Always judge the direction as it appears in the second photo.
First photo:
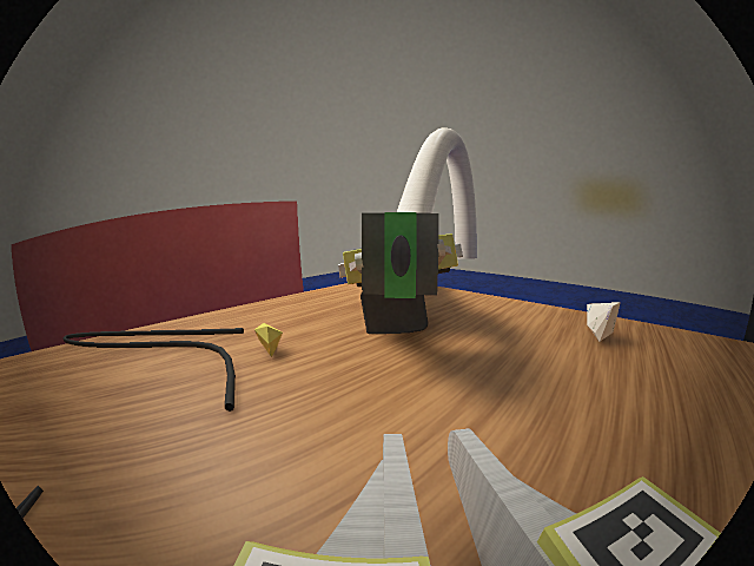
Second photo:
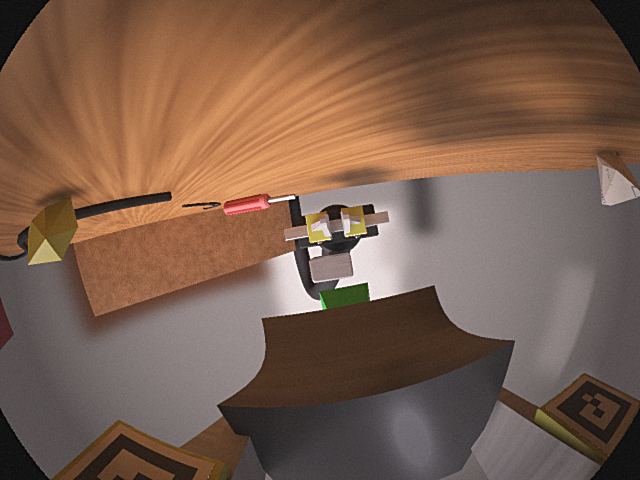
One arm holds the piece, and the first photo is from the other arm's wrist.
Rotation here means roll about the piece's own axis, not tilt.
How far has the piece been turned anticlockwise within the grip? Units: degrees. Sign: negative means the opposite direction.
+10

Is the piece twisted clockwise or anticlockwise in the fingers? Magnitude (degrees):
anticlockwise, 10 degrees
